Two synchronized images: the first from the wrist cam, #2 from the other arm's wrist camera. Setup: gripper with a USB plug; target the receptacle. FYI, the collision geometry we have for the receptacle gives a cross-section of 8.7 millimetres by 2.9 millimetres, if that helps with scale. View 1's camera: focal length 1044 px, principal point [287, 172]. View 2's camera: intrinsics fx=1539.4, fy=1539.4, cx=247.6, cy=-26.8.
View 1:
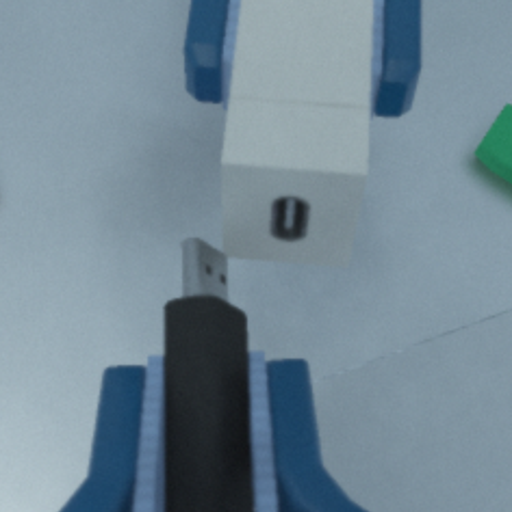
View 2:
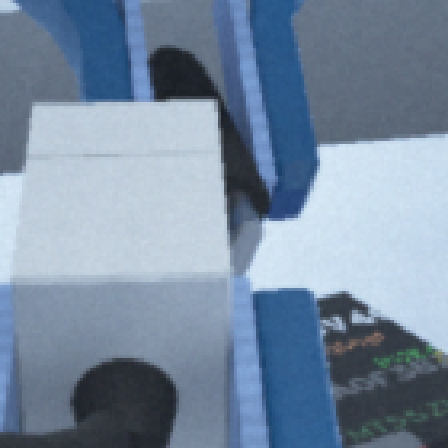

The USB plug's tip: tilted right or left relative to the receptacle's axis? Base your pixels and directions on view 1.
left
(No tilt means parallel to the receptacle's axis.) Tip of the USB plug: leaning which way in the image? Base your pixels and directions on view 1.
Left
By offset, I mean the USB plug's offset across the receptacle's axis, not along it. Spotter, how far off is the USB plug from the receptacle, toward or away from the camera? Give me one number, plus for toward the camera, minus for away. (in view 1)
-6.6 mm
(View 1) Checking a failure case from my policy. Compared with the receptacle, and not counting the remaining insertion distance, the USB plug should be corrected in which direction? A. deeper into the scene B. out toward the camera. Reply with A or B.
B
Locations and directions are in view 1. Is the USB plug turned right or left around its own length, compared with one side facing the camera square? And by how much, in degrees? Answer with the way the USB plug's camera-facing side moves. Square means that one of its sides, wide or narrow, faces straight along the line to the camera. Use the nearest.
left, 26.0 deg
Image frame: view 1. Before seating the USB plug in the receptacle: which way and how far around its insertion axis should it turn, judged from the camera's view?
clockwise 24.8°
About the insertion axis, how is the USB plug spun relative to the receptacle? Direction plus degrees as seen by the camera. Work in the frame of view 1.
CCW 24.8°
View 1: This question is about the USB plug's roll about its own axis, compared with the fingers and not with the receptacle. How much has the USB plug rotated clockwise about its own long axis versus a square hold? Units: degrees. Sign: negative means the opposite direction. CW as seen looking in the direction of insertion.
-24.8
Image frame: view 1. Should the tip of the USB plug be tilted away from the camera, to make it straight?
Yes
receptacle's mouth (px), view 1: [289, 219]
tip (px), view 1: [204, 248]
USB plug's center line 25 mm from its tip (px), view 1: [209, 478]
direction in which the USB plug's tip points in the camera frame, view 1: [-0.05, -0.91, 0.40]
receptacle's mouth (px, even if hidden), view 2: [127, 211]
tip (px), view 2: [236, 264]
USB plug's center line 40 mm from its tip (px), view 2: [170, 104]
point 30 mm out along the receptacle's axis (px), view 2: [129, 49]
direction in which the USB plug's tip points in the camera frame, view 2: [0.19, 0.26, -0.95]
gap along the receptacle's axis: 0.0010 m
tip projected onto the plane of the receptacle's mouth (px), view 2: [237, 271]
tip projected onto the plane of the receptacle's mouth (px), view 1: [205, 240]
